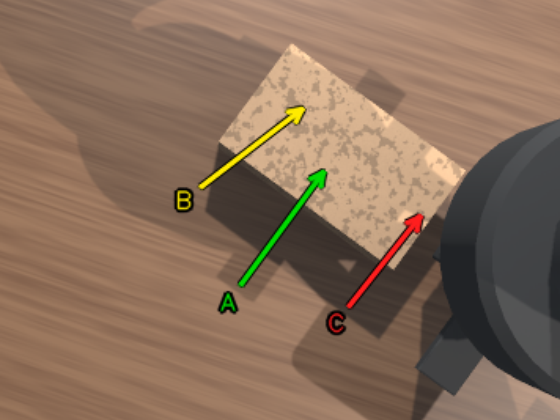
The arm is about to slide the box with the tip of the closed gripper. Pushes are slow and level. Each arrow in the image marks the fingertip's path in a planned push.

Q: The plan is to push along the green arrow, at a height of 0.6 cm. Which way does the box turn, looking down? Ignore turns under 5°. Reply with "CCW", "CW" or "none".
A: none
